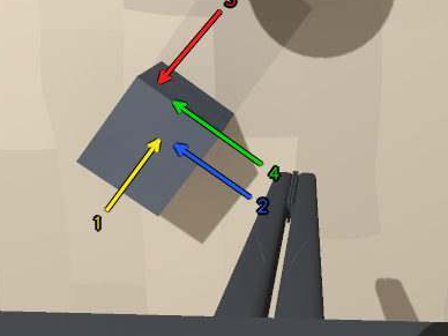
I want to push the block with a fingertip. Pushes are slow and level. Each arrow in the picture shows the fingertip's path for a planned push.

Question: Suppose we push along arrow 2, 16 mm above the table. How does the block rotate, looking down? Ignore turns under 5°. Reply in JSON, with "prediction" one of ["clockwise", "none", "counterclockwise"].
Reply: {"prediction": "none"}
